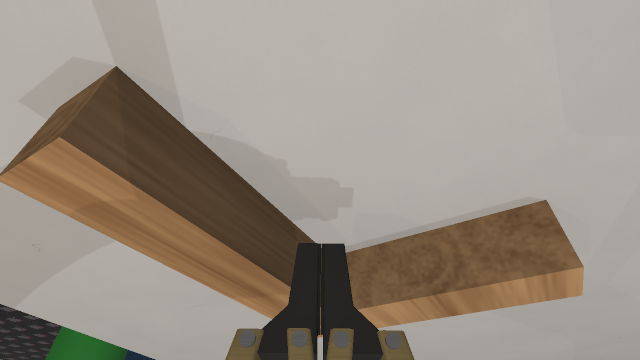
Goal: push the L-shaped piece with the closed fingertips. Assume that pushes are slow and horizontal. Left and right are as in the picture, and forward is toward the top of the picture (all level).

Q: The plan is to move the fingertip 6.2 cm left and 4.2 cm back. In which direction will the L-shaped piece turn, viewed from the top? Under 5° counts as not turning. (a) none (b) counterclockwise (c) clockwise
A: b

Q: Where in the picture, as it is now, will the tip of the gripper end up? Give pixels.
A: (191, 297)

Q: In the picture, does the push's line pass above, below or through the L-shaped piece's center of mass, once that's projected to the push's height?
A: Above it
